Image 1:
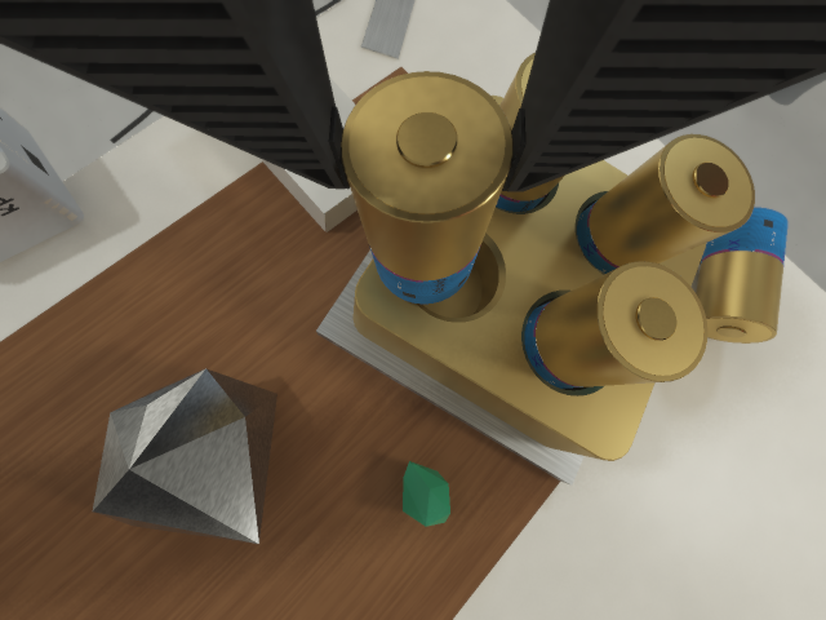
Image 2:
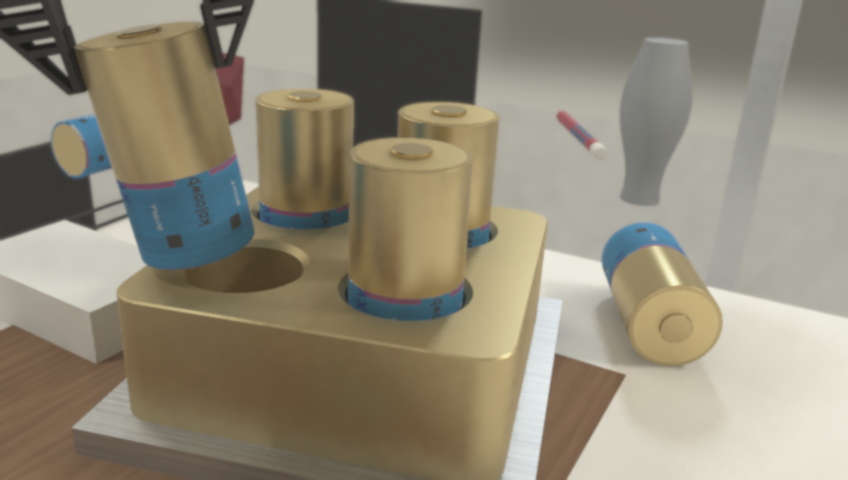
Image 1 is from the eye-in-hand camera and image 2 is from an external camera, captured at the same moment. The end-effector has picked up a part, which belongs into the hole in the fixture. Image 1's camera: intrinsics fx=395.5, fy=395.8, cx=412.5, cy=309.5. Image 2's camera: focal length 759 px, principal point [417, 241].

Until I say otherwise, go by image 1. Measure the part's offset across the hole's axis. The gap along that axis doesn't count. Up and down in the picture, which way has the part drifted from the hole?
Up

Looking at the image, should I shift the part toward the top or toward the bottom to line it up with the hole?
Shift it toward the bottom of the image.

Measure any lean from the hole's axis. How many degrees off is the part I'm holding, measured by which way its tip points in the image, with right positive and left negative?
10°

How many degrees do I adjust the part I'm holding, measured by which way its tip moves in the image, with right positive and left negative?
-10°

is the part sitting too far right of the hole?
no

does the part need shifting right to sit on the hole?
yes
